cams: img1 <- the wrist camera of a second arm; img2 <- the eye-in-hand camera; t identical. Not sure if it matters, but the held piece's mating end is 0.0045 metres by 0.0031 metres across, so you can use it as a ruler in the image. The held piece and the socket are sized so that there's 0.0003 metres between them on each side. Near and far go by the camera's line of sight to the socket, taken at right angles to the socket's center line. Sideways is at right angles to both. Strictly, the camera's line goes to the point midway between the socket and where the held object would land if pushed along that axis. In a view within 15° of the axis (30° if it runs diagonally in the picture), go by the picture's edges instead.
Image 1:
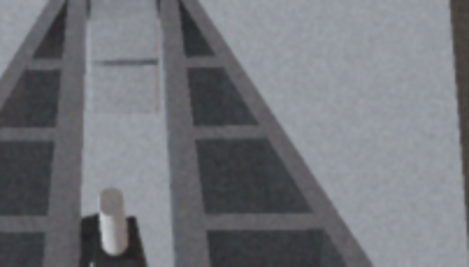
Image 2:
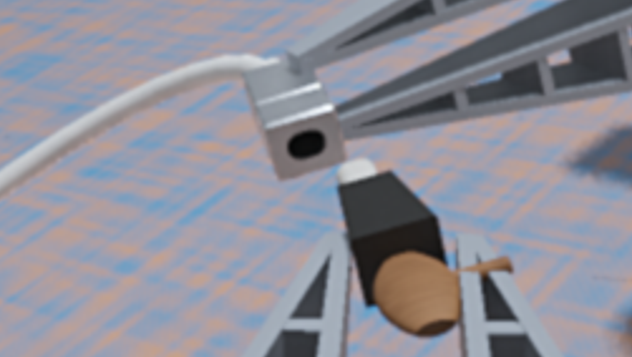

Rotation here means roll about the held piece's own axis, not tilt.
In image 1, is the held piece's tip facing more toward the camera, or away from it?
Toward
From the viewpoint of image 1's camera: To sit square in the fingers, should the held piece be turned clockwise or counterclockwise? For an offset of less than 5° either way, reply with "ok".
Counterclockwise
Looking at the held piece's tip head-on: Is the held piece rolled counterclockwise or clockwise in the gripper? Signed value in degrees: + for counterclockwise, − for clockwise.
-11
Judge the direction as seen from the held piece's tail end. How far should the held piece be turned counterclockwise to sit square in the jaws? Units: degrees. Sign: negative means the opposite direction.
-11
